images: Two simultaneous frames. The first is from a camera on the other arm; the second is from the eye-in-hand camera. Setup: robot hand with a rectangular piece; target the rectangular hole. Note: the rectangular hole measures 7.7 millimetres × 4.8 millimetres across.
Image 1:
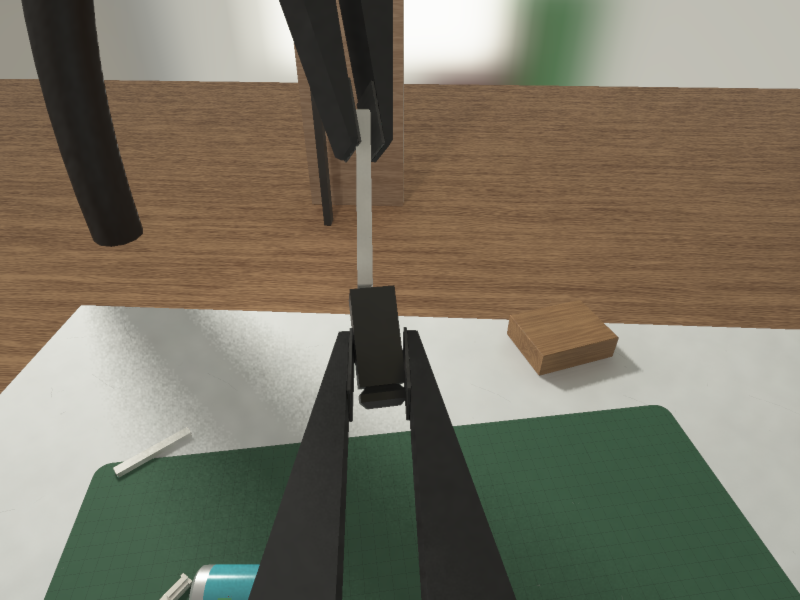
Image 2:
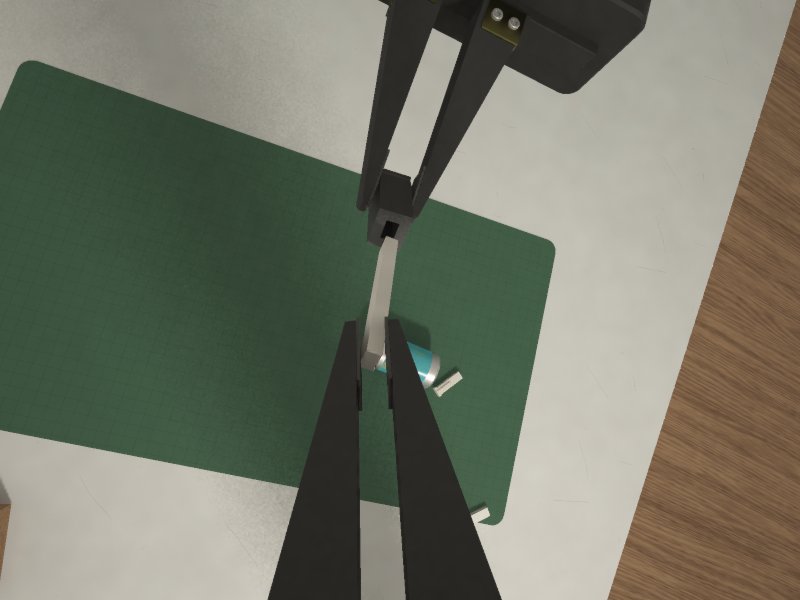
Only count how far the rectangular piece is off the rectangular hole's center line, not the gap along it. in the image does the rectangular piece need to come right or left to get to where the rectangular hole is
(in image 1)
right

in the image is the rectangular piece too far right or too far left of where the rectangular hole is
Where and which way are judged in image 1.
too far left

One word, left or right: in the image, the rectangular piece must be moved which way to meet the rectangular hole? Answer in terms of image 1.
right

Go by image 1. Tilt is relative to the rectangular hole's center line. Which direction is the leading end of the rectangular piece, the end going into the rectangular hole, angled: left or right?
left

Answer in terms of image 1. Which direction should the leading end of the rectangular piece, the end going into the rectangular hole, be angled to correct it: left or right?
right

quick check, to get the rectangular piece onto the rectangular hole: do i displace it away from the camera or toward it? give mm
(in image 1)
toward the camera, 4 mm
